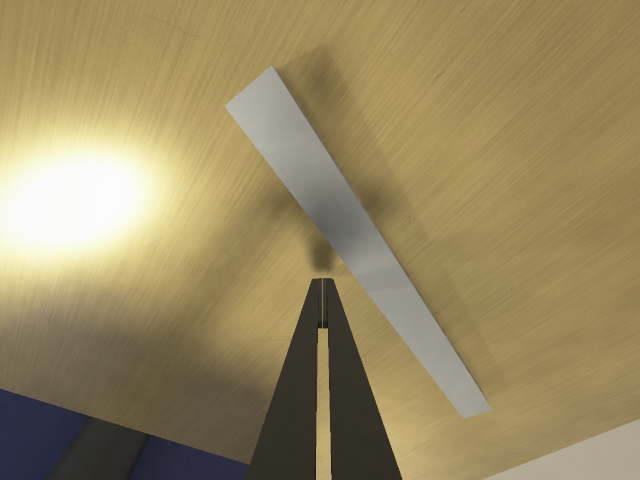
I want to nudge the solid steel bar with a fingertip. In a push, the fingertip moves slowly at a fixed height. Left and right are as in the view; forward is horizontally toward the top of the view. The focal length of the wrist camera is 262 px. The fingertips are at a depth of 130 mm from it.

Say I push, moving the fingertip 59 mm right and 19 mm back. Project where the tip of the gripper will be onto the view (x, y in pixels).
[433, 309]

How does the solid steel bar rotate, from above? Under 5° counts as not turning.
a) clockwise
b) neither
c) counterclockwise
b

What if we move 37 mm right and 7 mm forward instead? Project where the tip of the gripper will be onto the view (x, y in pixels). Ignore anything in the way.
[400, 269]
